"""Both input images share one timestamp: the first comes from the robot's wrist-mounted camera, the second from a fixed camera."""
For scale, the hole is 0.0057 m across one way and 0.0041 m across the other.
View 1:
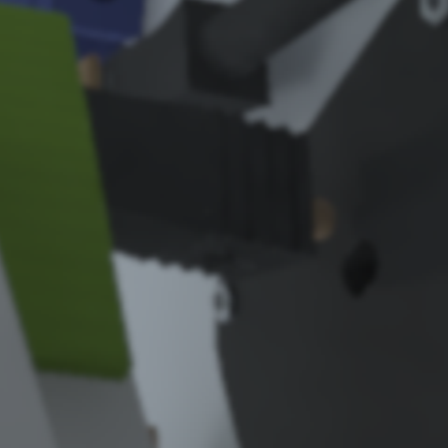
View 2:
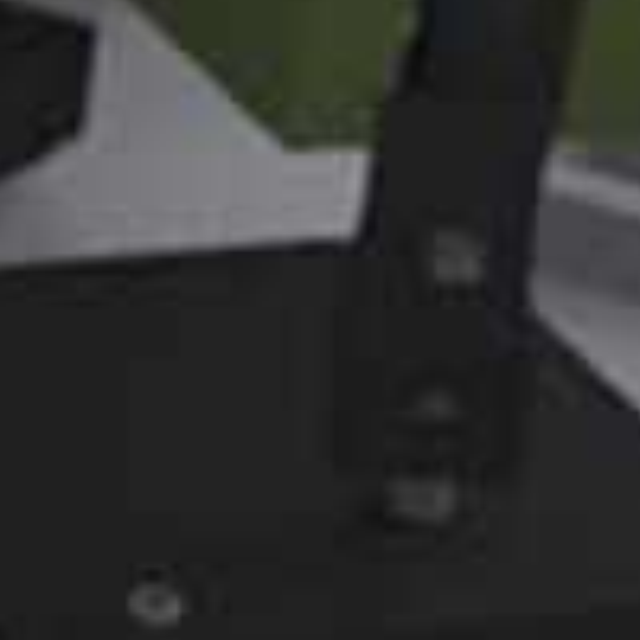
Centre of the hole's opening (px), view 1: [359, 267]
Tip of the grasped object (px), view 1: [319, 220]
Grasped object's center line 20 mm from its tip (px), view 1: [133, 175]
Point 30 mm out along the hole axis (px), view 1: [57, 215]
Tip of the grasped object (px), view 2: [415, 508]
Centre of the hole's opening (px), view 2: [387, 513]
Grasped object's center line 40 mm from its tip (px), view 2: [469, 17]
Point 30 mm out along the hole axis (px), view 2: [457, 154]
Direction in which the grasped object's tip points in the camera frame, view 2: [0.04, 0.83, 0.55]
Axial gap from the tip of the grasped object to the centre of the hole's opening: 2.8 mm
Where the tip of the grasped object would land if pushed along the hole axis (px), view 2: [408, 541]
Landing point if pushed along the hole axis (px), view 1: [345, 225]

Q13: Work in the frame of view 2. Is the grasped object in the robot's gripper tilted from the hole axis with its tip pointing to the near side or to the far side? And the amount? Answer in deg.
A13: Far side, 3°

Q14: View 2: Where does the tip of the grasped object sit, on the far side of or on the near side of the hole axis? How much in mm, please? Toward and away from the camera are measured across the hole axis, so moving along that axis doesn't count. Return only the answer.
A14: Near side, 3.8 mm

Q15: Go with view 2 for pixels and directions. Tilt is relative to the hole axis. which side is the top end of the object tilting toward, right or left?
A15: left

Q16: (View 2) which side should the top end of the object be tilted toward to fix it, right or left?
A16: right

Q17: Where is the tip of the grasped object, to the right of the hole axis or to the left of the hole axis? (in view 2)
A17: Right

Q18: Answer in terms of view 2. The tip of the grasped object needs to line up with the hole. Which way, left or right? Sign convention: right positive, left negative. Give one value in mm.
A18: -2.0

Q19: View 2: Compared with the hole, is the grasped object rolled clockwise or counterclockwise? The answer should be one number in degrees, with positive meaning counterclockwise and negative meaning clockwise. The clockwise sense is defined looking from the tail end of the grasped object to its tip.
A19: -24

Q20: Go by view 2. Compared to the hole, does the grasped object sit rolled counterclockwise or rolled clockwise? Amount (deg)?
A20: Clockwise, 24°
